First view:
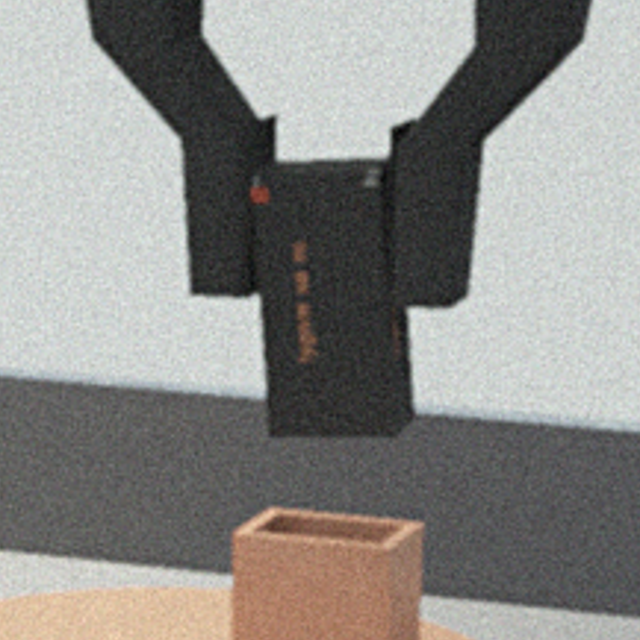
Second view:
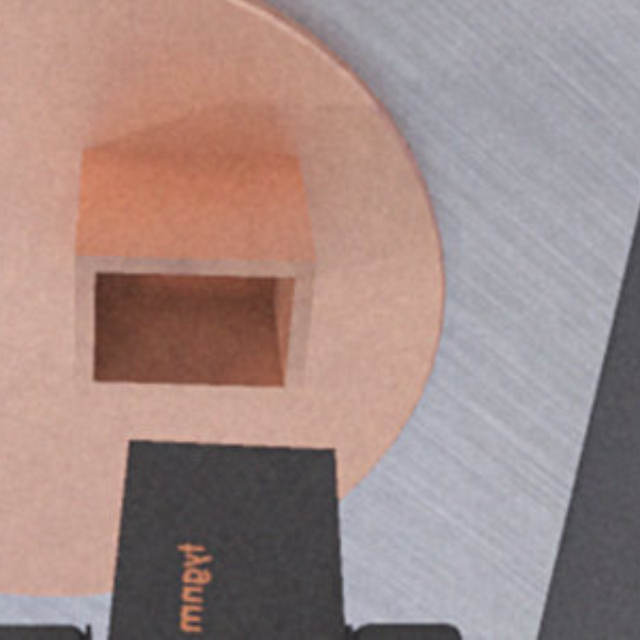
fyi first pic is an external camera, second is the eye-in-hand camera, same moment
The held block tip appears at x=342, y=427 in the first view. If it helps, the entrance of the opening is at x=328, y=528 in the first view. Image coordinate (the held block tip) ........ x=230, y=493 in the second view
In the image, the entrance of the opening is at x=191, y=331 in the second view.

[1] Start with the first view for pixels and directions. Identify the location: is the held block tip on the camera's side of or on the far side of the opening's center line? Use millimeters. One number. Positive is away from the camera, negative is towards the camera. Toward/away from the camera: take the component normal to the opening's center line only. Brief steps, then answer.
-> The first view: tip at x=342, y=427, opening at x=328, y=528
The second view: tip at x=230, y=493, opening at x=191, y=331
Let g be the gap along the axis, d the offset away from the first view's camera, and s the offset to the right in the first view
s ≈ 2.0 mm
In the first view it looks 17.2 mm out along the axis: 0.97 g + 0.22 d = 17.2
In the second view it looks 17.3 mm out along the axis: 0.64 g - 0.76 d - 0.16 s = 17.3
Solving: g = 19.3 mm, d = -6.9 mm
=> -6.9
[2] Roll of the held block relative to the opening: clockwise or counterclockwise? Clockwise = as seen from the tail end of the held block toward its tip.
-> counterclockwise
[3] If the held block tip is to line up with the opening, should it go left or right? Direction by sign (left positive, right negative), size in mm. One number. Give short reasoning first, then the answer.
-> Tip at x=342, y=427, opening at x=328, y=528
Gap along the axis ≈ 19.3 mm
Pushed straight in, it lands at x=340, y=537
Its miss has a component of 12.0 px right
Scale that way ≈ 5.91 px/mm
Offset = 12.0 / 5.91 = 2.0 mm
=> +2.0
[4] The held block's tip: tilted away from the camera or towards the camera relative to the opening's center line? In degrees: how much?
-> 2 degrees away
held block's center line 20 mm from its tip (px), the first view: x=334, y=312
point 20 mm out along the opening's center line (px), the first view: x=330, y=415
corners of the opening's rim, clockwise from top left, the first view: x=249, y=531, x=278, y=512, x=406, y=524, x=380, y=544
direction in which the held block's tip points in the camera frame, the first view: [0.10, 0.98, 0.17]
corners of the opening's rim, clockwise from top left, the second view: x=94, y=271, x=295, y=277, x=284, y=387, x=92, y=382
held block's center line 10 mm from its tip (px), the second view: x=228, y=570
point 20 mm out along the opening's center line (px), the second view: x=197, y=454
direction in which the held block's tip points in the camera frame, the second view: [0.09, -0.53, 0.84]
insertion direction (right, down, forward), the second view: [0.02, -0.48, 0.87]
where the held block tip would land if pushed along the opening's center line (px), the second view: x=222, y=372
